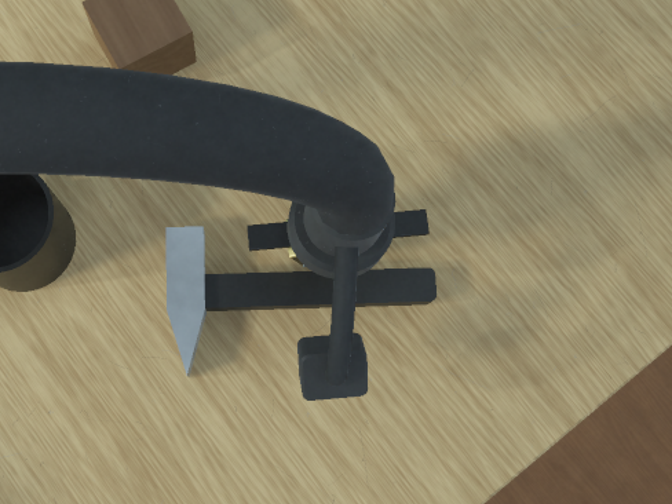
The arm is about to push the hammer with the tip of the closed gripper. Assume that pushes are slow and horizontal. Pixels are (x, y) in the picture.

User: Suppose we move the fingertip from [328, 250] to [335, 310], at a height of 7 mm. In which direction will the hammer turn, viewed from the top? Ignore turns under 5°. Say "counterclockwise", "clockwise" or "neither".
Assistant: clockwise
